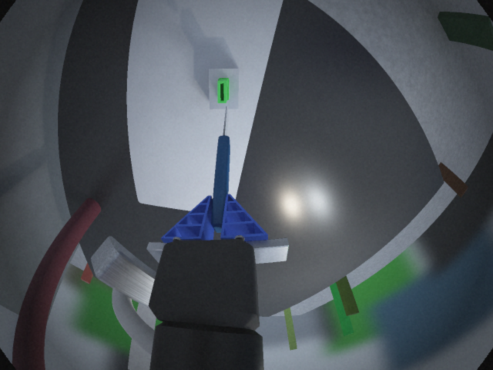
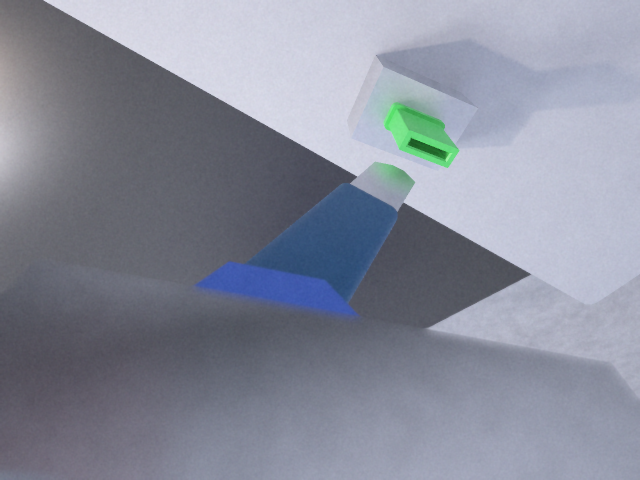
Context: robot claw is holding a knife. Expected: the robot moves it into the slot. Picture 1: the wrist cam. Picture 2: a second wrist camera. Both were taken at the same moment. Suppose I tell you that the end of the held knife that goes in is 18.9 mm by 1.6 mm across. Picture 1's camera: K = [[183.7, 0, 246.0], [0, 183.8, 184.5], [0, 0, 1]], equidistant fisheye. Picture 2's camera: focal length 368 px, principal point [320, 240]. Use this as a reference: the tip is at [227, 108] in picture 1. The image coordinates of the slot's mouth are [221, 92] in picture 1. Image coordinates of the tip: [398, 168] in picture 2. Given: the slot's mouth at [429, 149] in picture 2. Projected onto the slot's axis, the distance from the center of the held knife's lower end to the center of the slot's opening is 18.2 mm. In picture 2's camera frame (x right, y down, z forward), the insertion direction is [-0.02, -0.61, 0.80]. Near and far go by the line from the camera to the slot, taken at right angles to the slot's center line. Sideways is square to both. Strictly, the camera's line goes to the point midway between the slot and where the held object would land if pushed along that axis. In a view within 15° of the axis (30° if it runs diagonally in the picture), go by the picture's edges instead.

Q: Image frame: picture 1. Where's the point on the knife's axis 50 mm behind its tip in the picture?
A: [224, 141]

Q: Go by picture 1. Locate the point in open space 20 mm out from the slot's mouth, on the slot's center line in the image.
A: [220, 94]

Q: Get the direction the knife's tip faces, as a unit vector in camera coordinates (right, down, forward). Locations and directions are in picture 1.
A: [-0.01, -0.88, 0.47]

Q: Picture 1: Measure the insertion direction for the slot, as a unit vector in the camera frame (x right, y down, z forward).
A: [-0.06, -0.59, 0.81]

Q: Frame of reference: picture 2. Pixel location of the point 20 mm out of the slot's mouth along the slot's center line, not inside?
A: [440, 168]

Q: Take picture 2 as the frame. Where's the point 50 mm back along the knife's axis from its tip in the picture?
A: [366, 206]

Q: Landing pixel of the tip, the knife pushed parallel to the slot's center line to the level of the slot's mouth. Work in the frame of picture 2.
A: [391, 151]

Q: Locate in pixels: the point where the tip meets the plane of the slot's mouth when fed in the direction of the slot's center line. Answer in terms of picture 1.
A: [228, 105]

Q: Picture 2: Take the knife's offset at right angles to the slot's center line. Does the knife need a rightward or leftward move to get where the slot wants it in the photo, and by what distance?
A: Rightward, 15.8 mm

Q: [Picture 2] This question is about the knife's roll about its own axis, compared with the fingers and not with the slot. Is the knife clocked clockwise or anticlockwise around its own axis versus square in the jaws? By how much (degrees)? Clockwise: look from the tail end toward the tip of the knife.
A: Clockwise, 5°

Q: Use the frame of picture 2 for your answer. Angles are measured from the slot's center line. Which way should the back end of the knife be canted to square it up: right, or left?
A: It should be canted right.

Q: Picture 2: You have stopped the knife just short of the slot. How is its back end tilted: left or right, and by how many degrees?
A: Left, 14°

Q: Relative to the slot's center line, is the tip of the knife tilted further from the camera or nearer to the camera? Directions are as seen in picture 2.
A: Further

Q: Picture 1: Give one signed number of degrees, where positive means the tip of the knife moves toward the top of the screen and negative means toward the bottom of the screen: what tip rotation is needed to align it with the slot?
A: -26

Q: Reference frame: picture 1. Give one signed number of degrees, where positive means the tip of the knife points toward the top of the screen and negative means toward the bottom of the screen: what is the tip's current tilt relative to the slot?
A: 26

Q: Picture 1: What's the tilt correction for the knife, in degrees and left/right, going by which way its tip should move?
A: 2° left
